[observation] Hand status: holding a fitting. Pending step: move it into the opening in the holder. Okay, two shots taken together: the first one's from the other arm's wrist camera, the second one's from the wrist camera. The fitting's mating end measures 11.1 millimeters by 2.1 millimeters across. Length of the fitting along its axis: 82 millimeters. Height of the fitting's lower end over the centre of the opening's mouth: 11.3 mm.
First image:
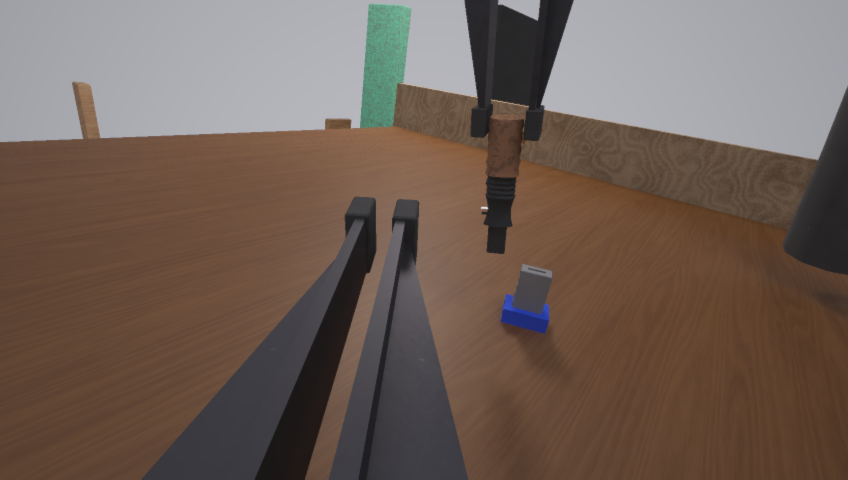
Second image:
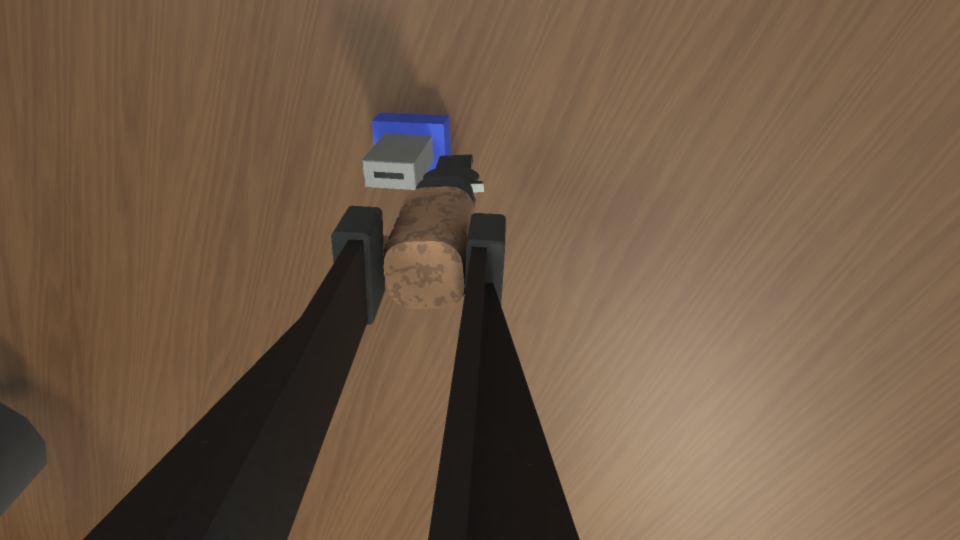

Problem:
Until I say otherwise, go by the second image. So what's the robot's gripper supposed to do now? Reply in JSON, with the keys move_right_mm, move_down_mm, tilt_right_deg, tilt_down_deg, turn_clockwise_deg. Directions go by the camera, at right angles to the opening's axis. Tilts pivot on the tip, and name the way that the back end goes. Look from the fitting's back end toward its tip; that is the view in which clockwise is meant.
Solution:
{"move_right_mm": -28.2, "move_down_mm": 13.7, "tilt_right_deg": -7, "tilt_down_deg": 5, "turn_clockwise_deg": 3}

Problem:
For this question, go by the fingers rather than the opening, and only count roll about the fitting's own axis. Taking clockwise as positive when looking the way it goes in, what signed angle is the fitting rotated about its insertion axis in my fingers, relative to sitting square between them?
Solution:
-6°

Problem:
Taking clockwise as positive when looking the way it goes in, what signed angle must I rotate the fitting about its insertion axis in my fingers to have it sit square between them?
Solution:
6°
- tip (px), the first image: (495, 252)
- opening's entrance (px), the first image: (537, 270)
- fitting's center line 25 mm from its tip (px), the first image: (498, 215)
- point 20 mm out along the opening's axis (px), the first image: (544, 242)
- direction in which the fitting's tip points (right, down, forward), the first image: [0.01, 0.90, 0.44]
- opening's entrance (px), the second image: (388, 175)
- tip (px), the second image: (456, 157)
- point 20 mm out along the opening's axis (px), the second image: (371, 199)
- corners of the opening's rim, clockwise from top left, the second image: (373, 171), (403, 173), (404, 179), (374, 177)
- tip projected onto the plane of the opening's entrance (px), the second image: (462, 145)
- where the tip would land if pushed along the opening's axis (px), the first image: (491, 268)

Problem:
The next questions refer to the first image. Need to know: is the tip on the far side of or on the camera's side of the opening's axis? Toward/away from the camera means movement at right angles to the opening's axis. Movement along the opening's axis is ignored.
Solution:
camera's side

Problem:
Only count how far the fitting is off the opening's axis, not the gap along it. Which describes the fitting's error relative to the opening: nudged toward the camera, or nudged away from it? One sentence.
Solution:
It's nudged toward the camera.
